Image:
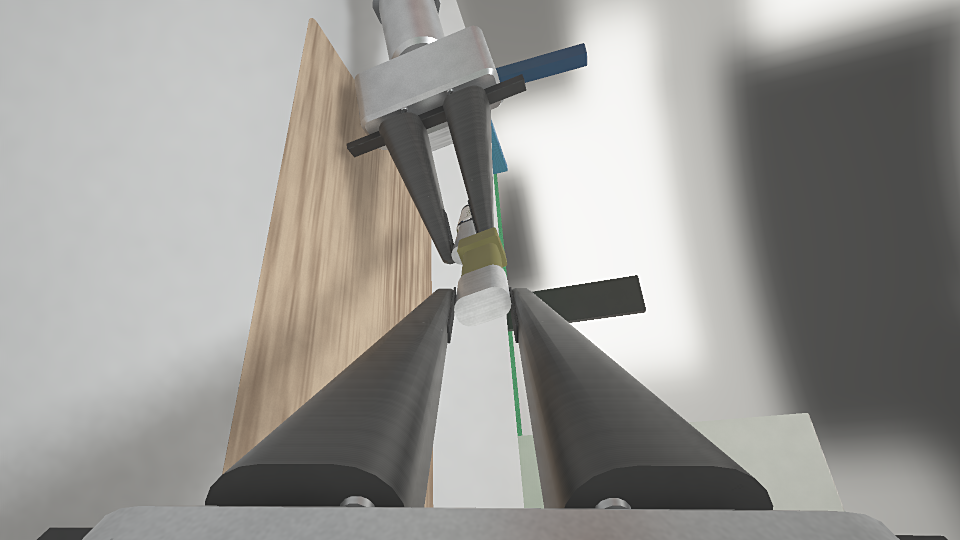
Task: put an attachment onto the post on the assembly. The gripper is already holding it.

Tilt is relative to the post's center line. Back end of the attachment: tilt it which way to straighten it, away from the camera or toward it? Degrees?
Away from the camera, 2°

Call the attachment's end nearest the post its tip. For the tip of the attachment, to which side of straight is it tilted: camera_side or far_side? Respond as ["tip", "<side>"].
["tip", "far_side"]

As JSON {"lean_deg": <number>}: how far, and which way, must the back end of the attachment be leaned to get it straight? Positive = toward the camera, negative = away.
{"lean_deg": -2}

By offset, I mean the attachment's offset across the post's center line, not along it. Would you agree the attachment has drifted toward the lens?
Yes

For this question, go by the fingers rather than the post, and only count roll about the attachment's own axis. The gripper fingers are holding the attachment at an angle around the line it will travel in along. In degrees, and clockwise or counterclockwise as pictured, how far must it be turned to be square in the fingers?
20 degrees, clockwise

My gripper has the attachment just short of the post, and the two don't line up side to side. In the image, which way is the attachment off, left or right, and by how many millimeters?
Right, 9 mm

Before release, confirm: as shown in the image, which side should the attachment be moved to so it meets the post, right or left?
Left

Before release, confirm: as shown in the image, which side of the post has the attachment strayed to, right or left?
Right
